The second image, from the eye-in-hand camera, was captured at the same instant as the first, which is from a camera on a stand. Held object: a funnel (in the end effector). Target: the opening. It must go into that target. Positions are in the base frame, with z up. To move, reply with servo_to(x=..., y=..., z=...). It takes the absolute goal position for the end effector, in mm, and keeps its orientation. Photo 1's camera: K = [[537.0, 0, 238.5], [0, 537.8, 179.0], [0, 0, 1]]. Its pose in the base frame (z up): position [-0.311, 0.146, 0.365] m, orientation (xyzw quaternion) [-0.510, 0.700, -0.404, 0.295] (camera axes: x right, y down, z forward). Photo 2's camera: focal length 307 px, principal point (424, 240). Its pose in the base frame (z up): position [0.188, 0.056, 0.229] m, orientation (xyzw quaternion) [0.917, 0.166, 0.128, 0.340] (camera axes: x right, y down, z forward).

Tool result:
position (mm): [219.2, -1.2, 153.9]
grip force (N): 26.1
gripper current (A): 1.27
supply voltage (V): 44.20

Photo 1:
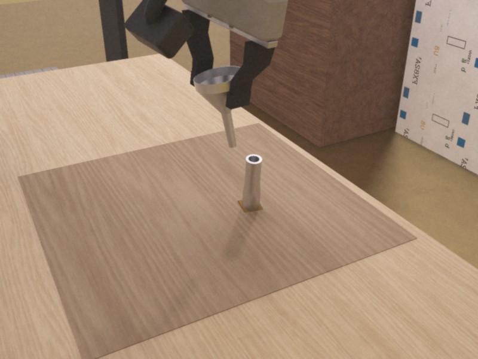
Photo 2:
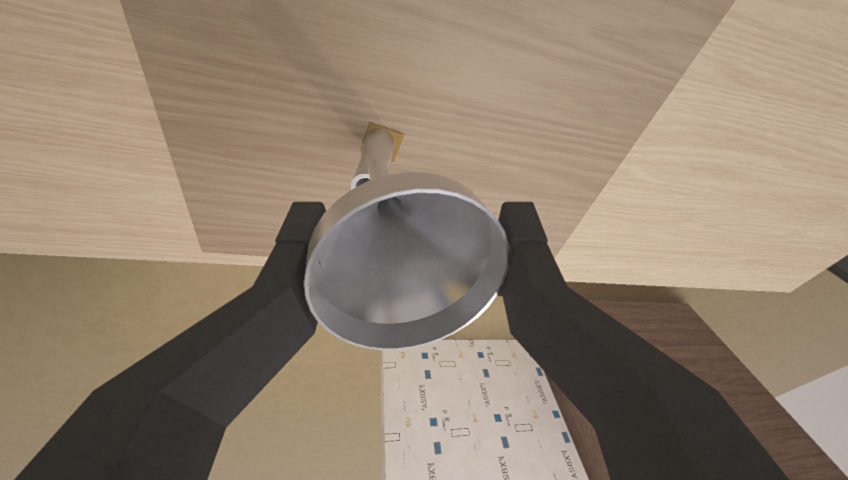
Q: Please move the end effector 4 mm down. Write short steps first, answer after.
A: Now at [219.2, -1.2, 153.9]
Move by [0.0, 0.0, -4.0]
x: 219.2 + 0.0 = 219.2
y: -1.2 + 0.0 = -1.2
z: 153.9 - 4.0 = 149.9
So: servo_to(x=219.2, y=-1.2, z=149.9)

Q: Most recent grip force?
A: 26.1 N
